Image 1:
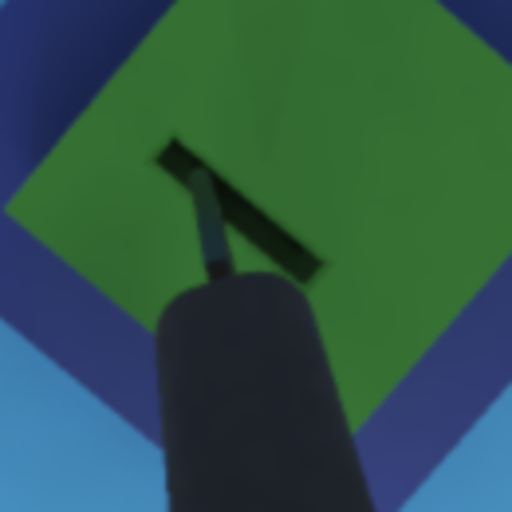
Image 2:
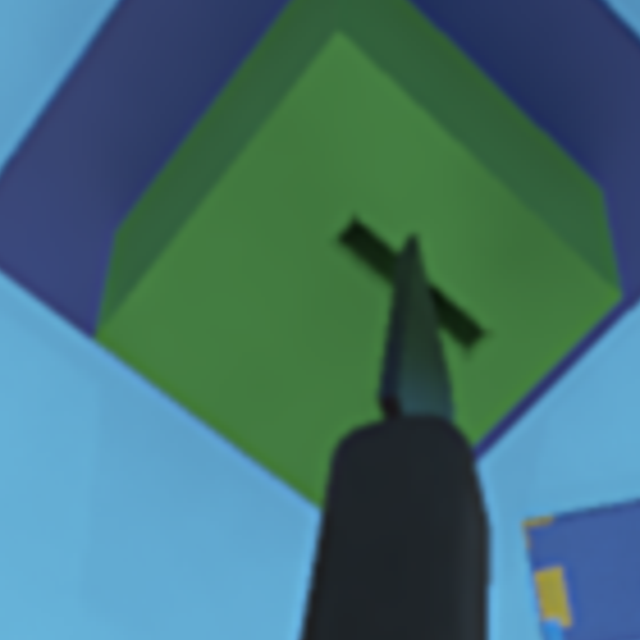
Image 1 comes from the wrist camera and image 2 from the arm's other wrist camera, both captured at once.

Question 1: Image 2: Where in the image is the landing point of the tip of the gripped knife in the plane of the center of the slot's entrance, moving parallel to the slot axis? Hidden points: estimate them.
(428, 271)
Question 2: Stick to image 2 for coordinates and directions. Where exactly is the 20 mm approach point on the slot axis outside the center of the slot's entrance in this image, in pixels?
(416, 385)
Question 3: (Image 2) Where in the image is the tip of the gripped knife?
(430, 310)
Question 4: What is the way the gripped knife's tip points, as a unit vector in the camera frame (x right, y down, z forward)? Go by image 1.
[-0.07, -0.28, 0.96]
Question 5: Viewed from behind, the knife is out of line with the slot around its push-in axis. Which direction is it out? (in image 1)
Clockwise
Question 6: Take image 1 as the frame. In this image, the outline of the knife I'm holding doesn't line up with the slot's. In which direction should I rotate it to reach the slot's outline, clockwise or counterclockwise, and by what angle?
Counterclockwise, 35°.
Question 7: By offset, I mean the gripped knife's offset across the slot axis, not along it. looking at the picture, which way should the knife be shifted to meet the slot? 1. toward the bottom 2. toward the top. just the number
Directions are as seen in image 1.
2
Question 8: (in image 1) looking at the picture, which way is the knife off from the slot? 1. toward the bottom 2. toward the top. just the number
1
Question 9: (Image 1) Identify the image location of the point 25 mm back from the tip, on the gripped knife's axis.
(234, 315)
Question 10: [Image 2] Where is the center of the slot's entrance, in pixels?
(413, 289)
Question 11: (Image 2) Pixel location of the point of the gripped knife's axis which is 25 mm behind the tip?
(420, 415)
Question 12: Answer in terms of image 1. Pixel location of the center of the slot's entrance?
(238, 213)
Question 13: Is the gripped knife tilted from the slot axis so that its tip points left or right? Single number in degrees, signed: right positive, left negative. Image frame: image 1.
-4
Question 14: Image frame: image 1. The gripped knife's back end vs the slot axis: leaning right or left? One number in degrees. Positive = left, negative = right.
-4
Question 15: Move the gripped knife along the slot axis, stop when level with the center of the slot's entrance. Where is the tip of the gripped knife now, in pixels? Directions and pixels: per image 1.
(222, 234)
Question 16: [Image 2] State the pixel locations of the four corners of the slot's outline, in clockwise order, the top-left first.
(355, 220), (487, 334), (468, 355), (336, 242)
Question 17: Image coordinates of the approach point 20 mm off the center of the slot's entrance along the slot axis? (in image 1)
(236, 241)
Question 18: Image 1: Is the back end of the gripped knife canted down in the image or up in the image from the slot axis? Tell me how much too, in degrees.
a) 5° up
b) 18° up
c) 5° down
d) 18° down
c
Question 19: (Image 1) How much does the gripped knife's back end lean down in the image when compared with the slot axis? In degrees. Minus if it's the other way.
+5
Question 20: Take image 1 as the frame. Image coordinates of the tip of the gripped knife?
(221, 247)
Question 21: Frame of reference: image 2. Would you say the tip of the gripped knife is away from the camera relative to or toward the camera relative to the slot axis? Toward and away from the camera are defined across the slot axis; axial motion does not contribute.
Toward
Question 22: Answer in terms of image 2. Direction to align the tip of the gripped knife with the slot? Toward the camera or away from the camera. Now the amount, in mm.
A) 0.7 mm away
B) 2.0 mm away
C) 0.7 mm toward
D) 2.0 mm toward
B
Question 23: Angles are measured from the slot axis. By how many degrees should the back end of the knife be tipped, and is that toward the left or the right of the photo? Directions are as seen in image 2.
3°, toward the right.
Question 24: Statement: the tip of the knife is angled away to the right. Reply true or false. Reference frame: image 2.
true
